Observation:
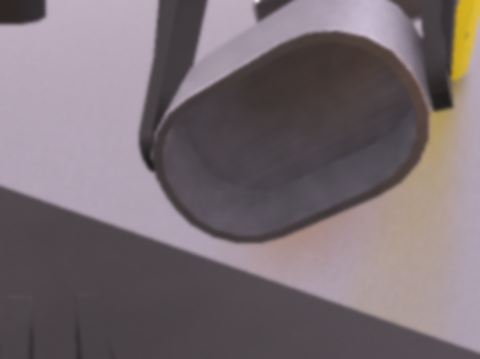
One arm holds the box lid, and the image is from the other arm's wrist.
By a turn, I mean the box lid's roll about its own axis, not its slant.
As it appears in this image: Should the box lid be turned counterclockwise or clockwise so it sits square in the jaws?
clockwise
